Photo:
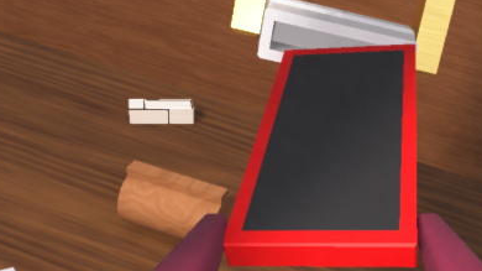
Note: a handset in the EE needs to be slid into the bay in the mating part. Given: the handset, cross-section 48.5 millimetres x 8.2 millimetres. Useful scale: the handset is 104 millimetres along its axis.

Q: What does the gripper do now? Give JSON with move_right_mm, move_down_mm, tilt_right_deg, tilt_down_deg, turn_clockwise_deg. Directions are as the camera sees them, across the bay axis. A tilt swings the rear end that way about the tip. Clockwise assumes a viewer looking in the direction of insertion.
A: {"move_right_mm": -4.6, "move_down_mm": -1.4, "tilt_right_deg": 6, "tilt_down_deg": -16, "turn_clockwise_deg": 18}

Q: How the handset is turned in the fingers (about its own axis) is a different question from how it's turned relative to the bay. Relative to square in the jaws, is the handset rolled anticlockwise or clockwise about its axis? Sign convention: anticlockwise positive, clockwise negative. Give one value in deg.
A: 6
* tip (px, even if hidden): (350, 56)
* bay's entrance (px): (337, 50)
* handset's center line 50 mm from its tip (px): (338, 133)

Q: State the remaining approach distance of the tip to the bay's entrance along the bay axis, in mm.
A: Can't tell exactly from nearly end-on: probably 0 to 8 mm. A side view would settle it.
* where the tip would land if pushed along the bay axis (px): (349, 54)
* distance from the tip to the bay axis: 5 mm
